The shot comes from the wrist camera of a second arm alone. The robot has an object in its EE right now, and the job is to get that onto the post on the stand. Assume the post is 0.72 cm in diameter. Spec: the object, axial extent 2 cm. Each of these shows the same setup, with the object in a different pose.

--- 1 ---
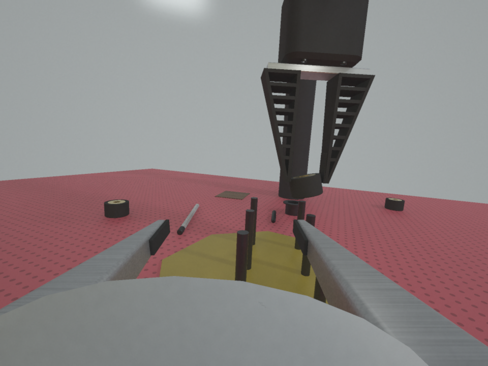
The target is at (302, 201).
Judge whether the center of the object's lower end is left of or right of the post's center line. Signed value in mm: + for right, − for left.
+4.2

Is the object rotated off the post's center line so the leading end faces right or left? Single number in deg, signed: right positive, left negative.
+14

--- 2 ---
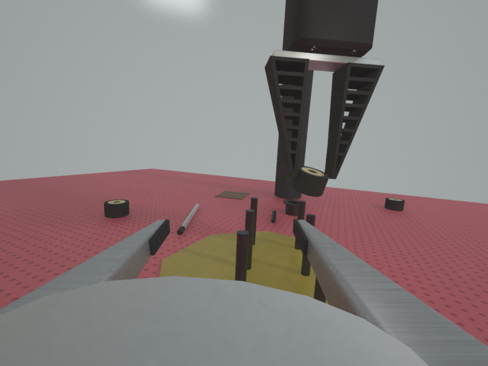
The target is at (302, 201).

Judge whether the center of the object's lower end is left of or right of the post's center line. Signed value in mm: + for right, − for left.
+2.8

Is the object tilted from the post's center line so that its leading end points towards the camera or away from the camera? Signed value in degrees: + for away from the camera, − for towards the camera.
+9

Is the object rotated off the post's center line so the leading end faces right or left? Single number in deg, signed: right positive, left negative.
-13

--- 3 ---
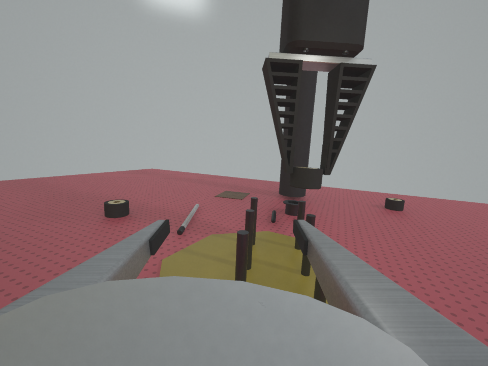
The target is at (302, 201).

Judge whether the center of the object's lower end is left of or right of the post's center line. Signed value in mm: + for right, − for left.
+1.2

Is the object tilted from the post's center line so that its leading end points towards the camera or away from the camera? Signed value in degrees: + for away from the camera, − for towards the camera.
-2

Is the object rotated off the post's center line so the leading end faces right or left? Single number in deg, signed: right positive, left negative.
-1

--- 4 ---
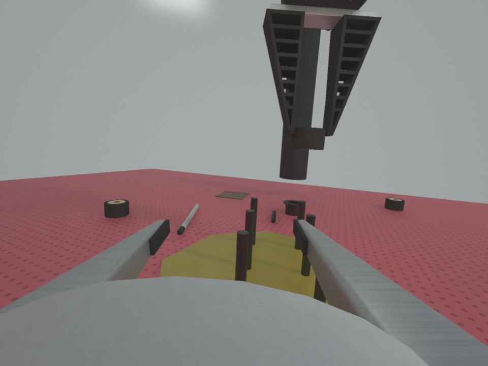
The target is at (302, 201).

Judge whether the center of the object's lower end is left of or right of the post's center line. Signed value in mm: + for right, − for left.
0.0

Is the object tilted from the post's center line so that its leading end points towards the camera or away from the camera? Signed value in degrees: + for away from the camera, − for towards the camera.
0

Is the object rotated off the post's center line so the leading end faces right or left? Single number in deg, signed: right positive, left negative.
0

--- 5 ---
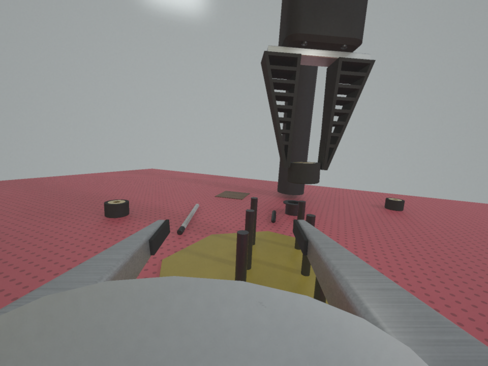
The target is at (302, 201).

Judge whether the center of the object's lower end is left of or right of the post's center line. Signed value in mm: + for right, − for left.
-0.9

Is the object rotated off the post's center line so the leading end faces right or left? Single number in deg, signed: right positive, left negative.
+2

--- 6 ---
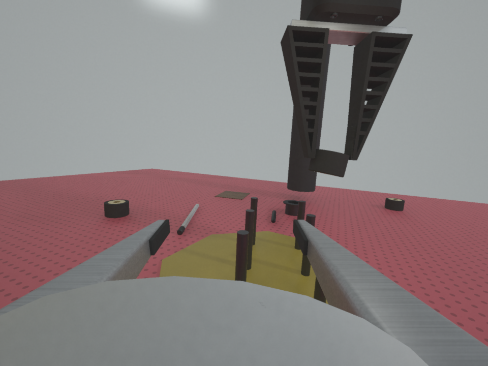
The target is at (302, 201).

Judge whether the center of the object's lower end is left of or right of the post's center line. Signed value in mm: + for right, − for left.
+18.7

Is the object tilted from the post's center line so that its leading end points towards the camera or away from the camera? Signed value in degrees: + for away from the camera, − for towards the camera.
-5

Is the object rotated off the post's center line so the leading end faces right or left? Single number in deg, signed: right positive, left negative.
-8

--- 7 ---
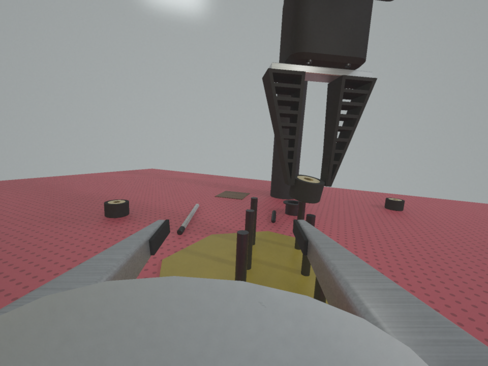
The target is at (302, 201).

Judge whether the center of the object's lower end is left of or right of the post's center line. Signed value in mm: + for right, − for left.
+1.2

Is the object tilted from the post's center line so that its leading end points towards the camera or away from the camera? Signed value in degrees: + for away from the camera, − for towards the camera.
+6

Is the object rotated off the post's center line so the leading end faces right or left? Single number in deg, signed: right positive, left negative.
-8
